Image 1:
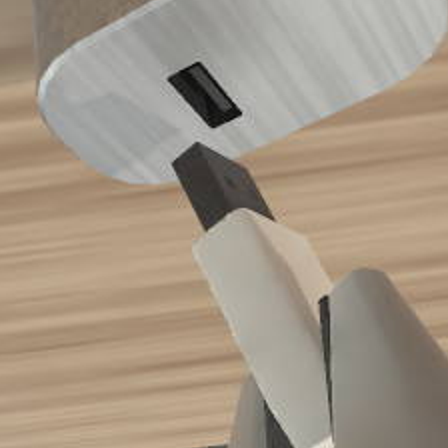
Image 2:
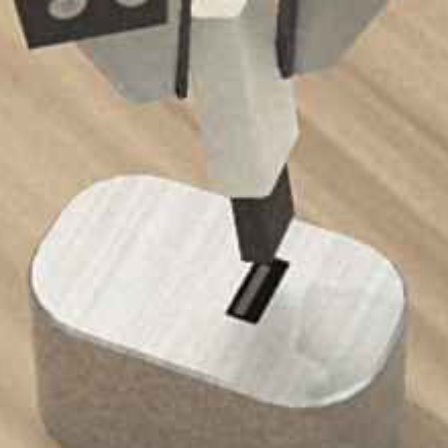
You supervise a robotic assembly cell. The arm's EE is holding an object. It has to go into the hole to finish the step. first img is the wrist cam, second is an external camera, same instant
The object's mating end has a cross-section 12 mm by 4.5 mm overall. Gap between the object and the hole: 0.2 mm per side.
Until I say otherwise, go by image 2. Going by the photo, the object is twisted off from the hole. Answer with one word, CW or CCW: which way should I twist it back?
CW
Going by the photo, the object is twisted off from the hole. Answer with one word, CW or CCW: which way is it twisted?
CCW
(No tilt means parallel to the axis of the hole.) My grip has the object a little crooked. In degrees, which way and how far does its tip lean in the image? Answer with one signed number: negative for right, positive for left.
-8°
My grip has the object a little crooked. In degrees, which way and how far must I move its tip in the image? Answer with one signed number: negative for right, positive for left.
8°
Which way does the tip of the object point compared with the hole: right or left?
Right
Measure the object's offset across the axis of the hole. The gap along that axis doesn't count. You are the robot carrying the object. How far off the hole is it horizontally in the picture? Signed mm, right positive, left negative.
+1.4 mm
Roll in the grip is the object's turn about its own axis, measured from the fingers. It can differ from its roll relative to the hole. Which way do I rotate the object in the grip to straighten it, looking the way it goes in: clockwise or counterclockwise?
counterclockwise
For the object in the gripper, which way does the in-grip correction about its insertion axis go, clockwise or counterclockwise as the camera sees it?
counterclockwise
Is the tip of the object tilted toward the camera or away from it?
toward
